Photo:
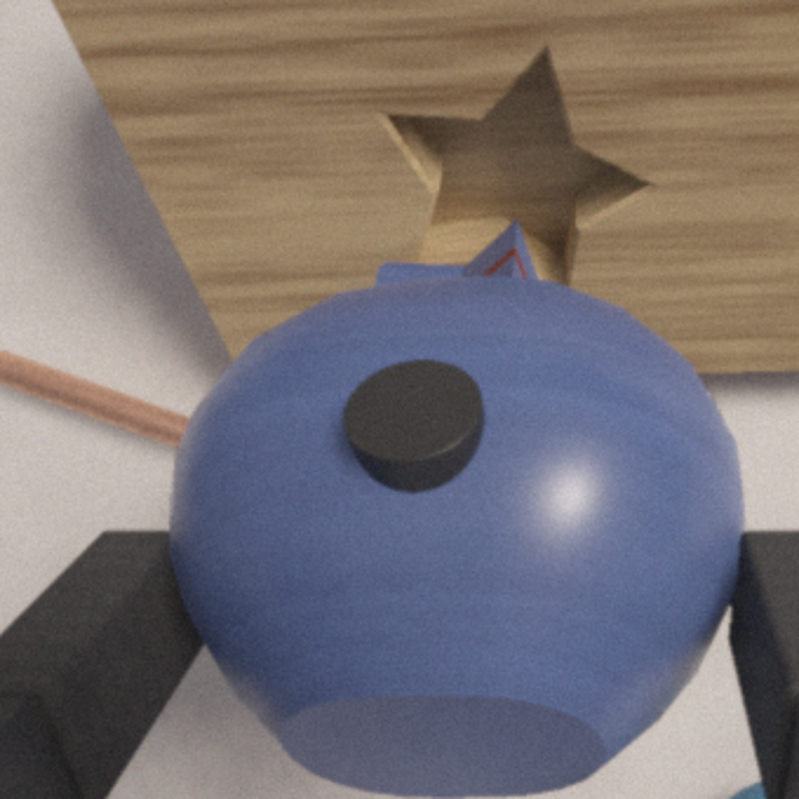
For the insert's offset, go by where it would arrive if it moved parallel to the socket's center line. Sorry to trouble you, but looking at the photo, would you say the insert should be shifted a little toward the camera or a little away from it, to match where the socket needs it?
toward
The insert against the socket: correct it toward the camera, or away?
toward the camera
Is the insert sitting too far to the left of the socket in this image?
Yes
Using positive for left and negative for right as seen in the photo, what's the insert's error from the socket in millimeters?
+1.0 mm
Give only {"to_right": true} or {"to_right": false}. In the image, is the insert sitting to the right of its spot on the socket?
{"to_right": false}
